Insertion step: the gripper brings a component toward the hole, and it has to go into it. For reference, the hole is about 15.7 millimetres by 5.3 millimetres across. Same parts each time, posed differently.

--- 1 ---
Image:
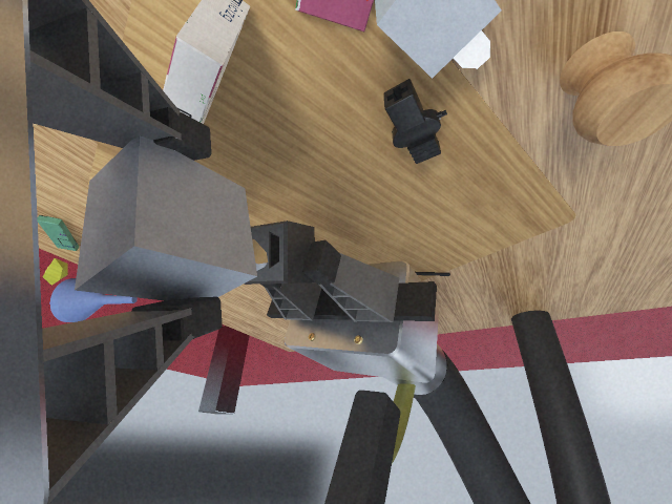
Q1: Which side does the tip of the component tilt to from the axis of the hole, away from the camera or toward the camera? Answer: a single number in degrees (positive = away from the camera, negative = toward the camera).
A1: -1

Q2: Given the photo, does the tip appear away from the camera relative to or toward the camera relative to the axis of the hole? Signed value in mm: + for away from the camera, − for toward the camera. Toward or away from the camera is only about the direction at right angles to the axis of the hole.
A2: -9.7

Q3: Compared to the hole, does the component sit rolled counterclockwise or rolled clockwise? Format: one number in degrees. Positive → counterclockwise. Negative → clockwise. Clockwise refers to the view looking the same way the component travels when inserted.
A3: 21

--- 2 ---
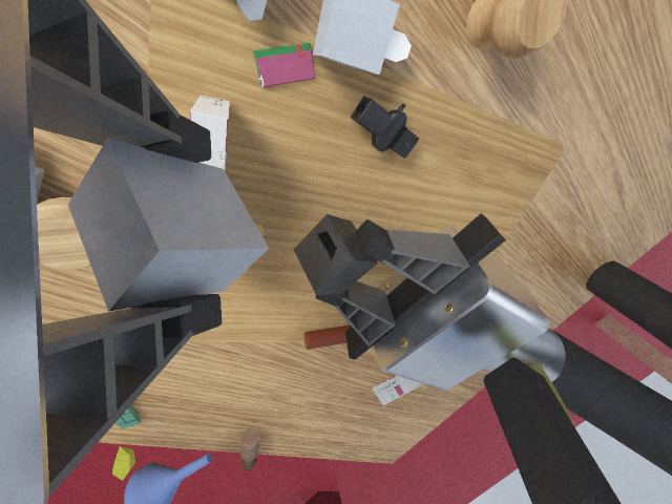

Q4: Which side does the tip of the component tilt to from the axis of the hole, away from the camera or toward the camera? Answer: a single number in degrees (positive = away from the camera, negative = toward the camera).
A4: 11

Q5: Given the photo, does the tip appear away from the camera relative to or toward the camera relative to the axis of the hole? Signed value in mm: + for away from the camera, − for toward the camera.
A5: 8.0

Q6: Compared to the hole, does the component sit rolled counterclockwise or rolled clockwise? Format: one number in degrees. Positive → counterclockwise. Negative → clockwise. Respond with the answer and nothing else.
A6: -3

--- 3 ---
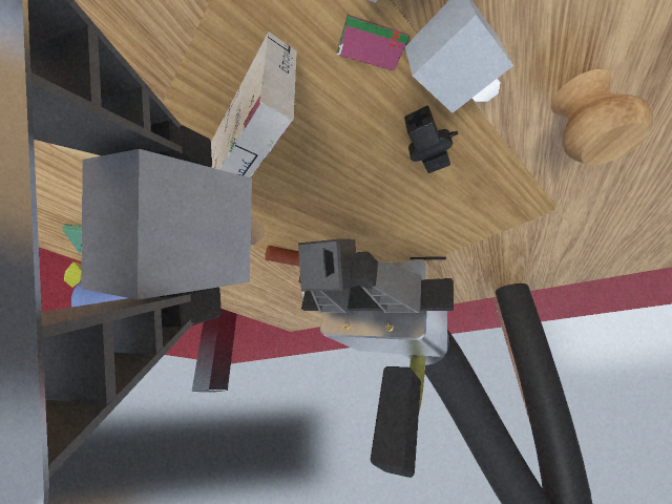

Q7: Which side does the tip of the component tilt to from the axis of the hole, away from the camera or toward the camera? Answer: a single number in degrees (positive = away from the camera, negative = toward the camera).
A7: 0

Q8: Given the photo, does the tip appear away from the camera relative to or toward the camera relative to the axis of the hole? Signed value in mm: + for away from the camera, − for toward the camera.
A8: 0.8

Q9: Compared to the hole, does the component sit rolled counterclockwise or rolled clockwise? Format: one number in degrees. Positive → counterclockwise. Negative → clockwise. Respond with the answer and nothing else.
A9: -7

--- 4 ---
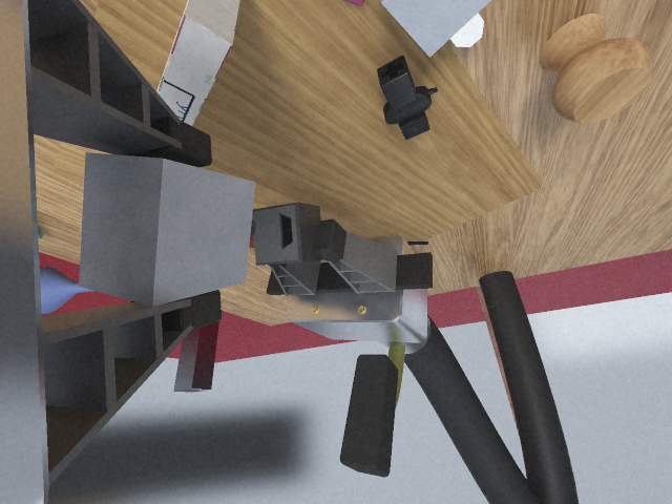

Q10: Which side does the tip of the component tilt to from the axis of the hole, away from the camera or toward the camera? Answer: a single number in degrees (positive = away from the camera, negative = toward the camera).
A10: 6

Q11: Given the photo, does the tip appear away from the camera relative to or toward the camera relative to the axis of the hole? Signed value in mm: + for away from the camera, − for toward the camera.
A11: 2.0

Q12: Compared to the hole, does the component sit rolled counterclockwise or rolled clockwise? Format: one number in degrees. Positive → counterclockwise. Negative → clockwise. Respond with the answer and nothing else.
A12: -13

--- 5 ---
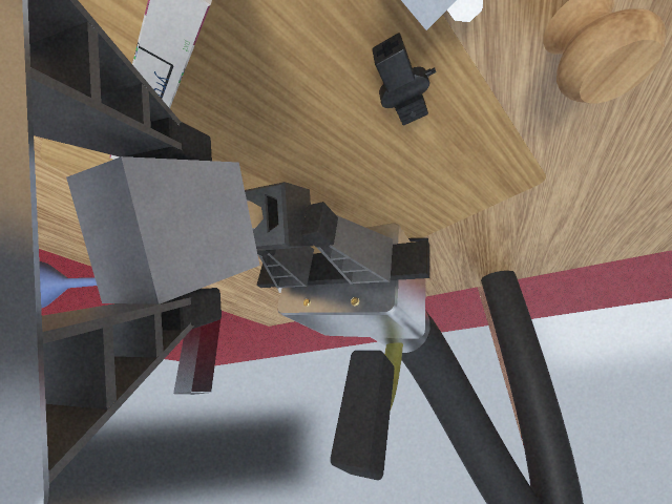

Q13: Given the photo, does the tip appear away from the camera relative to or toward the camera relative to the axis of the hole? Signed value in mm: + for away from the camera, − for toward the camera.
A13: -2.8

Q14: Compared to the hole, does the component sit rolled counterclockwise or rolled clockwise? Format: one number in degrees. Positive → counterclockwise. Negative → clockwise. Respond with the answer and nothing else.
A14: 0

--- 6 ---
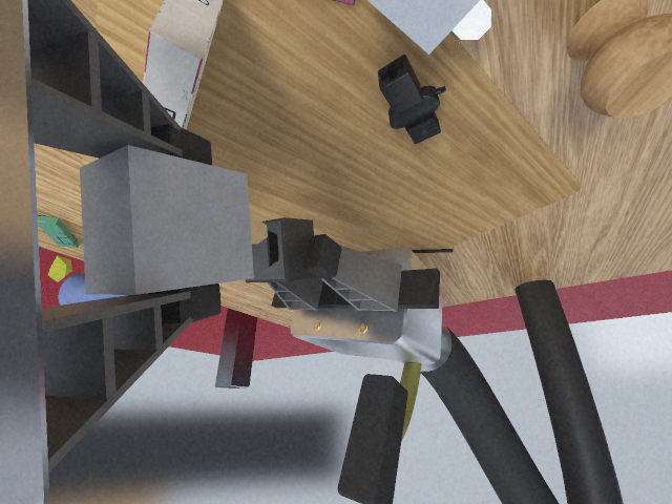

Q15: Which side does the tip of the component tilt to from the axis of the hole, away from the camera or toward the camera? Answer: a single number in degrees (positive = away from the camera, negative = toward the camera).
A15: 1

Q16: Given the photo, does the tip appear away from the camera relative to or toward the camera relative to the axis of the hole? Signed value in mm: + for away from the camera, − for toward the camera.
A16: -7.0

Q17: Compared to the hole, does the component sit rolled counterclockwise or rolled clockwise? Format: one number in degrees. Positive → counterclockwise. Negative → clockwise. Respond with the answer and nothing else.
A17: 0

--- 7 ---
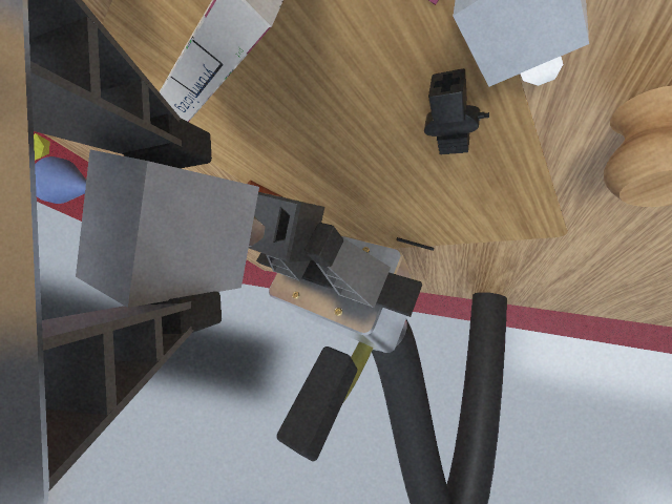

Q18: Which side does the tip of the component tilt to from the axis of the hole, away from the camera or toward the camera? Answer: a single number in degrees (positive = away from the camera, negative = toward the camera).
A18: 0

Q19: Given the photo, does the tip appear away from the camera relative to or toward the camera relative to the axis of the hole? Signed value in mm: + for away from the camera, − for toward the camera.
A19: -3.5

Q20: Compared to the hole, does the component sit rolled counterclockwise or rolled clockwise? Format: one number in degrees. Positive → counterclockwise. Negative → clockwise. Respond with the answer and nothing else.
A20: 1

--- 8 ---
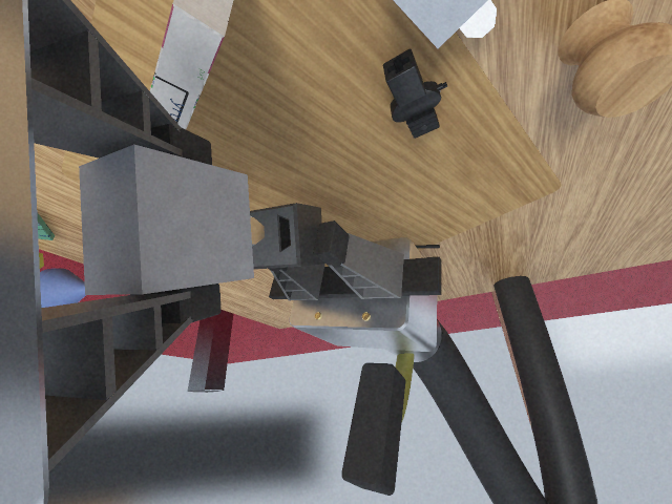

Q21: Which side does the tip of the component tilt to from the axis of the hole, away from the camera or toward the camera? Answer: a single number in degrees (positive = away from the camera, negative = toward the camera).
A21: 0

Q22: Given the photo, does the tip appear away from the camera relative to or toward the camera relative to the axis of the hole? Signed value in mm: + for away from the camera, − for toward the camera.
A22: 0.0

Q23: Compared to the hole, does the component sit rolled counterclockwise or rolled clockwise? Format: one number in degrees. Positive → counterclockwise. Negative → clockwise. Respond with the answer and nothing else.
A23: 0
